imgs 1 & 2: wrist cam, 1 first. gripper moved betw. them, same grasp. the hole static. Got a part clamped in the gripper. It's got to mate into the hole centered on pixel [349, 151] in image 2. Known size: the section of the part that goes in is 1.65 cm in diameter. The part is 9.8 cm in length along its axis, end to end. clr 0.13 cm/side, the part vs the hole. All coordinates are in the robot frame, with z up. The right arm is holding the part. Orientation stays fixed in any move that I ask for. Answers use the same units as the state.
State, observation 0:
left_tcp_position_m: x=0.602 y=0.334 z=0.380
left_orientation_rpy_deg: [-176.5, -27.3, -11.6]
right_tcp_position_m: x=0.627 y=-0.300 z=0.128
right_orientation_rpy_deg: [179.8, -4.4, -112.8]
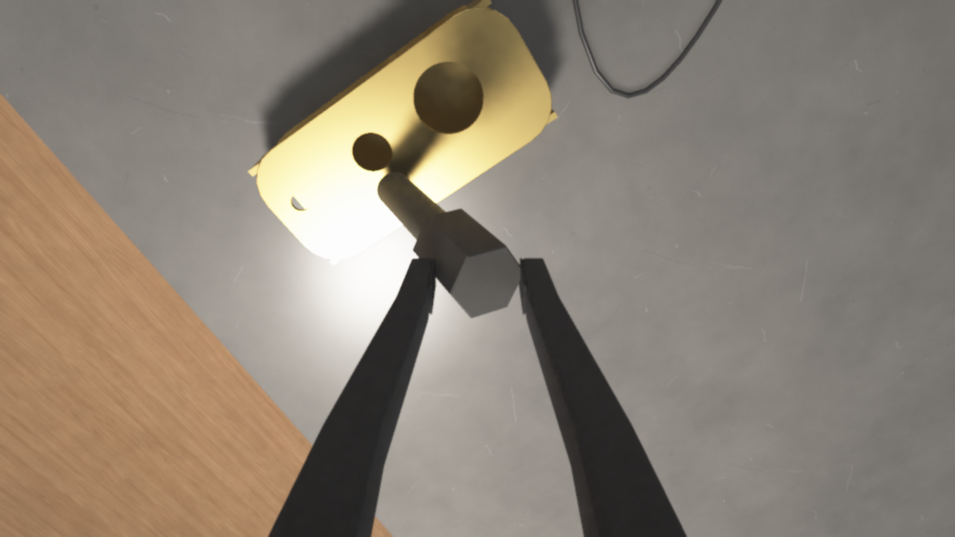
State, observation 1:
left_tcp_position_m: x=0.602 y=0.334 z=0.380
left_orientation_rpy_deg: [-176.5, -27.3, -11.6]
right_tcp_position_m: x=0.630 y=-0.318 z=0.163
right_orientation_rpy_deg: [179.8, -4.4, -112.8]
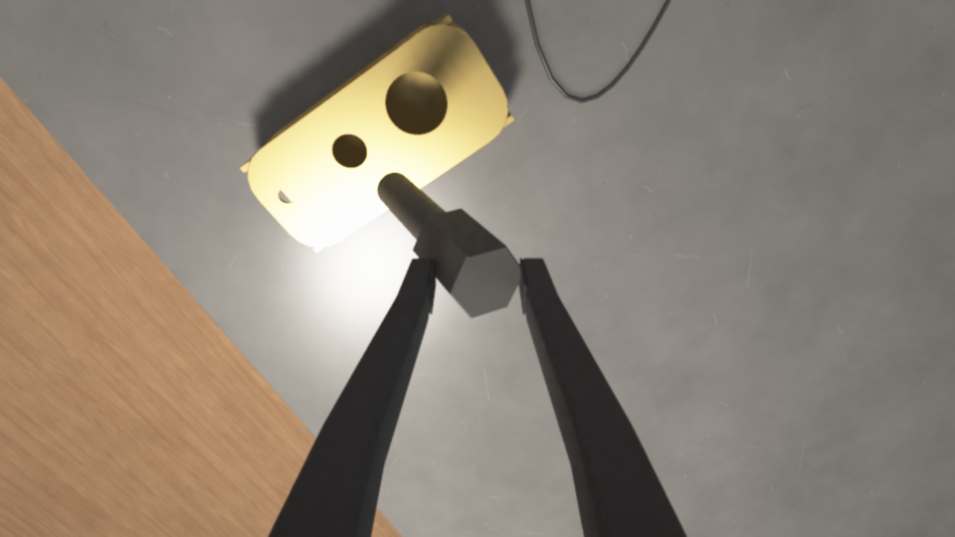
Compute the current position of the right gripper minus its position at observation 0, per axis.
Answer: x=0.003 y=-0.018 z=0.035
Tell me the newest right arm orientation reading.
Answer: [179.8, -4.4, -112.8]
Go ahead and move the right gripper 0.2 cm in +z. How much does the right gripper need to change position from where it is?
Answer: x=0.000 y=0.000 z=0.002
